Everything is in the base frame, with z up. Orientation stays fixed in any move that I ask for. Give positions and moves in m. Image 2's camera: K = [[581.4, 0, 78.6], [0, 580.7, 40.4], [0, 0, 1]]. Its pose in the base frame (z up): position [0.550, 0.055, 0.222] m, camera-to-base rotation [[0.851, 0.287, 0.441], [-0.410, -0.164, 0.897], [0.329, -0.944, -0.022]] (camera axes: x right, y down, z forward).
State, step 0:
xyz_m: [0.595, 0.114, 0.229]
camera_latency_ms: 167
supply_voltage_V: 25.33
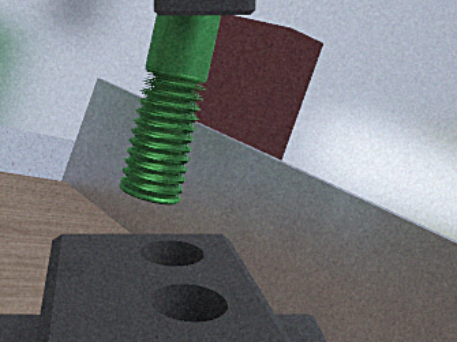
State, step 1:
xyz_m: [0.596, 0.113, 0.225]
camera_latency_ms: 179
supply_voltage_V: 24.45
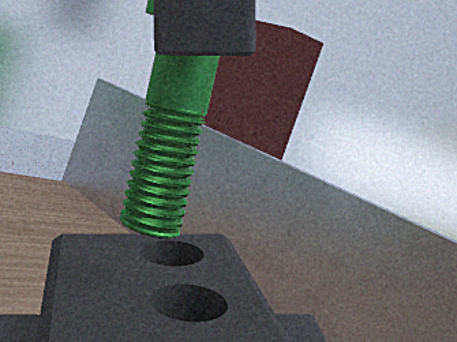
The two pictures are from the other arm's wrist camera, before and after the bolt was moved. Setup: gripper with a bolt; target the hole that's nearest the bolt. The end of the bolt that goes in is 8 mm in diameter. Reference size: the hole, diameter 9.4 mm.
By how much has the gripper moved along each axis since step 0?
[0.001, -0.001, -0.004]
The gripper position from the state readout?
[0.596, 0.113, 0.225]
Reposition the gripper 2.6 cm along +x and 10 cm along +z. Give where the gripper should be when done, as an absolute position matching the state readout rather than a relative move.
[0.622, 0.113, 0.325]
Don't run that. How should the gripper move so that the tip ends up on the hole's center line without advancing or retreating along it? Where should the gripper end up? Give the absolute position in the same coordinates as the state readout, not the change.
[0.599, 0.110, 0.227]
